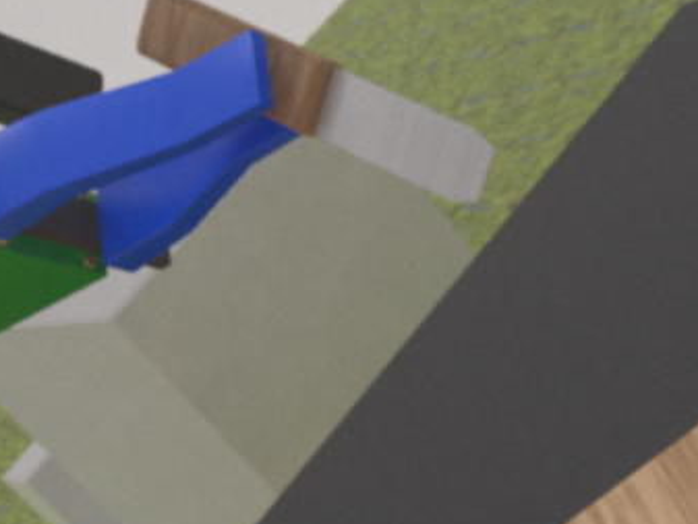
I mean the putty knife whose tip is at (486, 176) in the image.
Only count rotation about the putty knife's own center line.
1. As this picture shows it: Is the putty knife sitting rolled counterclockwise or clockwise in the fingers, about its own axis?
counterclockwise

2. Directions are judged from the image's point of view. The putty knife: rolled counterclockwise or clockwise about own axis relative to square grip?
counterclockwise

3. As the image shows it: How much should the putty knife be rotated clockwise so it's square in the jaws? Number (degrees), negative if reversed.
+9
